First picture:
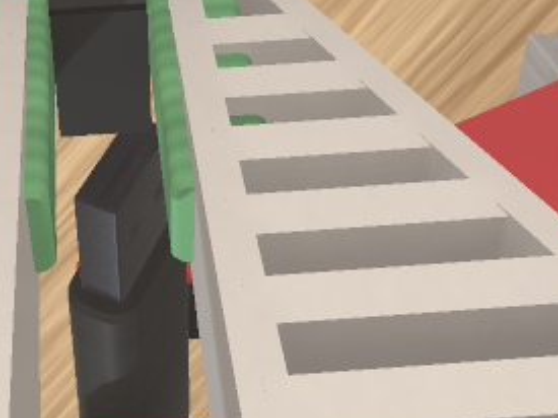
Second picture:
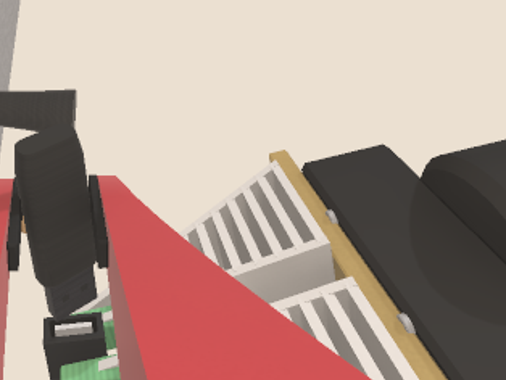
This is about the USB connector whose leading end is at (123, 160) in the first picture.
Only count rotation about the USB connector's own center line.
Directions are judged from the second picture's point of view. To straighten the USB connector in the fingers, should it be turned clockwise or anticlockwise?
clockwise
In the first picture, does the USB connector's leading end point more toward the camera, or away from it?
toward
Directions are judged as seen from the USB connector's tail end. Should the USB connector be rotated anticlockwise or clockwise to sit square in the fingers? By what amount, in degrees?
29° clockwise
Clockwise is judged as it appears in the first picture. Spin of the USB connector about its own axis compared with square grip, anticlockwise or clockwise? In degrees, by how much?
29° clockwise
